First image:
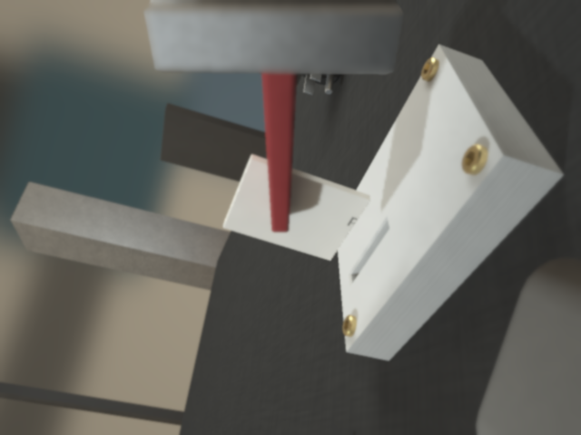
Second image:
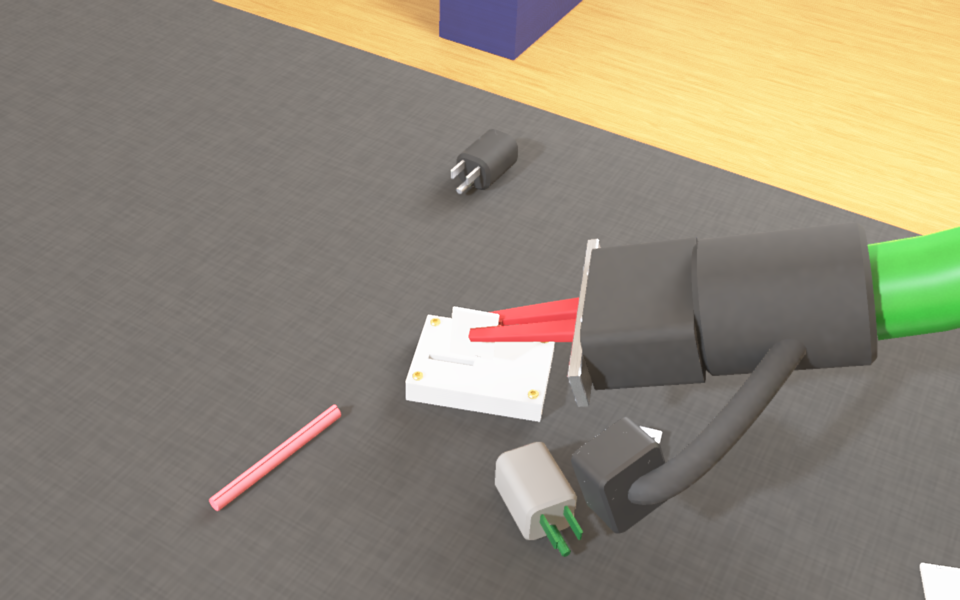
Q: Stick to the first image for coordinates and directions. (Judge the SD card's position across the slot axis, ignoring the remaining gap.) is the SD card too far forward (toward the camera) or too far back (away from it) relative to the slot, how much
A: too far forward, 13 mm

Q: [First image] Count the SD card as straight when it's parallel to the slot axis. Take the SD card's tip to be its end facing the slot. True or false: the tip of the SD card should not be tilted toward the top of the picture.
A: False

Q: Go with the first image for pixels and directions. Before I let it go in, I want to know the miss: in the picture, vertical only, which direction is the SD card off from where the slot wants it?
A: Up

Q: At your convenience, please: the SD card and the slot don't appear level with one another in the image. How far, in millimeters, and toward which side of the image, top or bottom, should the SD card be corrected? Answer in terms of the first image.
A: Toward the bottom, 5 mm

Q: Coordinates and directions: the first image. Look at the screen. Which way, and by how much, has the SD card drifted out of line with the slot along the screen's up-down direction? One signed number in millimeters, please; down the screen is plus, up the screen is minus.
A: -5 mm
